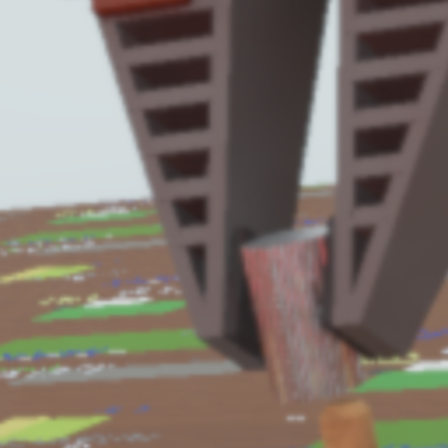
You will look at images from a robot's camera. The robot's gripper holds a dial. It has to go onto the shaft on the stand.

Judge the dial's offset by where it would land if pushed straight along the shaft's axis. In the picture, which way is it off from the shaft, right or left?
left

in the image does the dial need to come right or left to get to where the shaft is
right
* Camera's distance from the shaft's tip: 43.8 cm
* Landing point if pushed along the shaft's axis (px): [321, 399]
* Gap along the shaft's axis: 0.0014 m

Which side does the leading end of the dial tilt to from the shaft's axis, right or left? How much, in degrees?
2 degrees right

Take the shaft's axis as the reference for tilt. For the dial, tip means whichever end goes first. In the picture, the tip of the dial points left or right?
right

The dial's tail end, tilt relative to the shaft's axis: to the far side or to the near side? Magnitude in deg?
1 degree to the near side
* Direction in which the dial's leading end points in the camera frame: [0.21, 0.97, 0.10]

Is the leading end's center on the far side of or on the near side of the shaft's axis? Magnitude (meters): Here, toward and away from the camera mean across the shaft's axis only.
Can't tell exactly from this view: somewhere between 0.0040 m to the near side and 0.0080 m to the far side. I'd look again from closer, or from another side.
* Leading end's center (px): [320, 390]
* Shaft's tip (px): [342, 402]
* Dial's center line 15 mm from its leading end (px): [299, 294]
